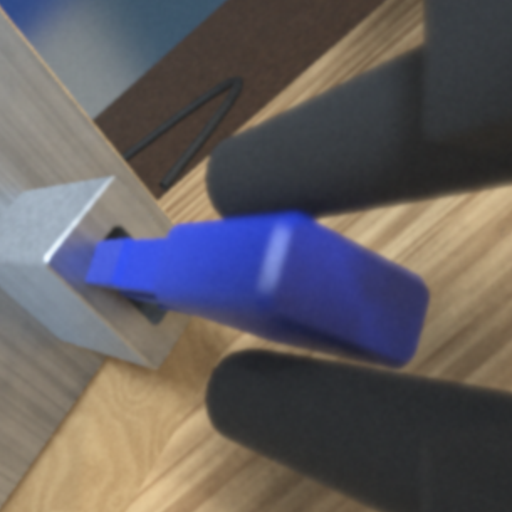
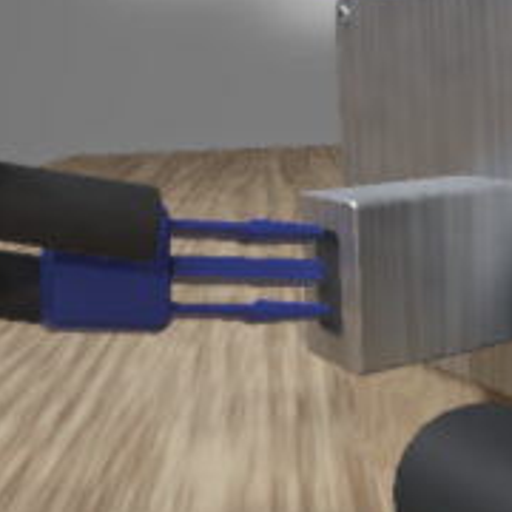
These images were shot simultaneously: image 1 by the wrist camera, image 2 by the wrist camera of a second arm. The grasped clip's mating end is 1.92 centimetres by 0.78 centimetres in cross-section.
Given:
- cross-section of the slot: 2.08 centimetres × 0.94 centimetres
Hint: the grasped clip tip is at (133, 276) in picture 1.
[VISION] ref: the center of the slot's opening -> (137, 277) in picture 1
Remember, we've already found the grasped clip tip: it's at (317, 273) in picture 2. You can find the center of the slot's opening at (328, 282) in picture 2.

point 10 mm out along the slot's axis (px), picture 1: (170, 280)
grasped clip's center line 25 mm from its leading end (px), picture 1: (207, 283)
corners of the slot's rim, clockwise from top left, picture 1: (117, 220), (181, 292), (156, 329), (88, 259)
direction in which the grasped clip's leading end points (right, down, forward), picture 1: [-0.47, -0.06, 0.88]
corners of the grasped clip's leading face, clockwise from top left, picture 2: (306, 235), (322, 224), (329, 313), (312, 321)
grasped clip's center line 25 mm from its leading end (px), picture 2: (191, 270)
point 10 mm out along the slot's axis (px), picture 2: (281, 289)
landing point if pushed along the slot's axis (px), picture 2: (324, 272)
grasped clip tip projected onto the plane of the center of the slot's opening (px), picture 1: (128, 276)

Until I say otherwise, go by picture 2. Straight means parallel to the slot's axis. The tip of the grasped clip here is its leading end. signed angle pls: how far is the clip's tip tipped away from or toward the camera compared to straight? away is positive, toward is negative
-4°

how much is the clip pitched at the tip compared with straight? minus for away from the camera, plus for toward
+4°

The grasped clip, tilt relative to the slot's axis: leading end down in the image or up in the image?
down

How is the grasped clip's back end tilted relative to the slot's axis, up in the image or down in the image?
up

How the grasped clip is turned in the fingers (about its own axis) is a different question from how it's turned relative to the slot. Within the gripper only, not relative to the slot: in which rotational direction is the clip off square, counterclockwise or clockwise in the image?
Clockwise

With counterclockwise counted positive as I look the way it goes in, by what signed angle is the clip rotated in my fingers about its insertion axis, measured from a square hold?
-18°

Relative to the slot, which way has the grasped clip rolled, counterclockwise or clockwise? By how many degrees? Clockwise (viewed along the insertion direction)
23 degrees counterclockwise

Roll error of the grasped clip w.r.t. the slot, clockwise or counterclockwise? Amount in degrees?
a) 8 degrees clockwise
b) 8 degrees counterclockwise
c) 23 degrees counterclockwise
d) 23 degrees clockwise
c

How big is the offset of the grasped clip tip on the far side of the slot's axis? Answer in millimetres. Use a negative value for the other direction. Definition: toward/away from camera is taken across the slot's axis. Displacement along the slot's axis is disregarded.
0.9
